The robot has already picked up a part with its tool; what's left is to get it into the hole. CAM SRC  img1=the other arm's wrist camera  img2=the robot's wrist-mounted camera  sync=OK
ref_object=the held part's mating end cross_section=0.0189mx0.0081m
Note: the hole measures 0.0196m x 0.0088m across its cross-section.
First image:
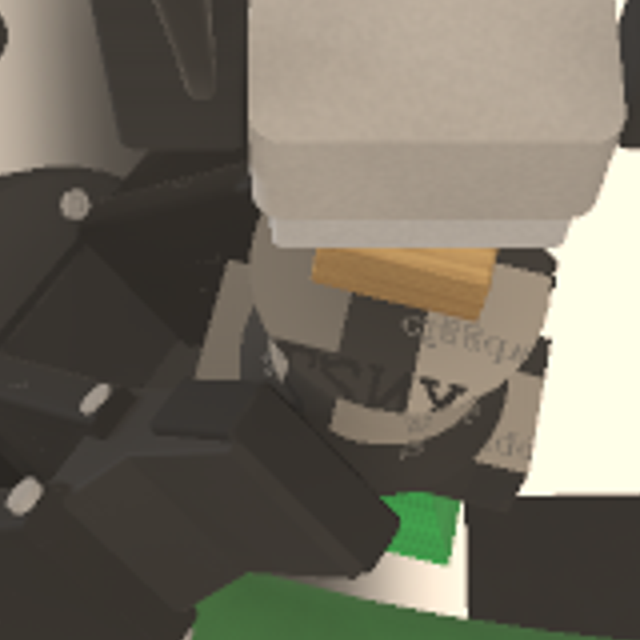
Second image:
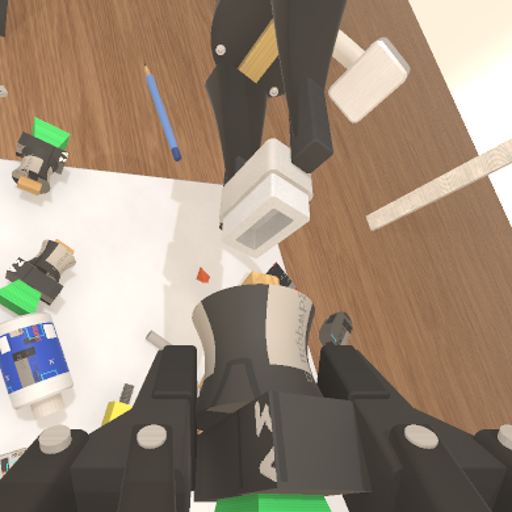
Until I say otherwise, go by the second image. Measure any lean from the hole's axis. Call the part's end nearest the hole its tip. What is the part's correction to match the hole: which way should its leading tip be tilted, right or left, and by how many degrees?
Right, 5 degrees
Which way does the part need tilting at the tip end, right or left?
Right
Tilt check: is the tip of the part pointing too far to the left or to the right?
left
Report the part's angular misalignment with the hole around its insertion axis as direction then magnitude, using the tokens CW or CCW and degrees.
CCW 13
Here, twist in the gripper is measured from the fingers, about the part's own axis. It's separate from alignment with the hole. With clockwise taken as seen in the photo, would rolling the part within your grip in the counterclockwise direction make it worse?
No
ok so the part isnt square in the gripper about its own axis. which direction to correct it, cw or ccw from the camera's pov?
ccw
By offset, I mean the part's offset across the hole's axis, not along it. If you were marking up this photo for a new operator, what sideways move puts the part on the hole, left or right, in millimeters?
Right, 3.6 mm
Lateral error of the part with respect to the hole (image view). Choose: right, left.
Left
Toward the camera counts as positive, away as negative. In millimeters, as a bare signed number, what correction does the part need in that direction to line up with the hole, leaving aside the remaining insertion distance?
-1.7
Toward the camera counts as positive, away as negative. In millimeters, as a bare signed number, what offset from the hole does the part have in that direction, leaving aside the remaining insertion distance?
1.7
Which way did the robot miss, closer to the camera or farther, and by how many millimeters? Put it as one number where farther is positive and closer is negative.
-1.7 mm
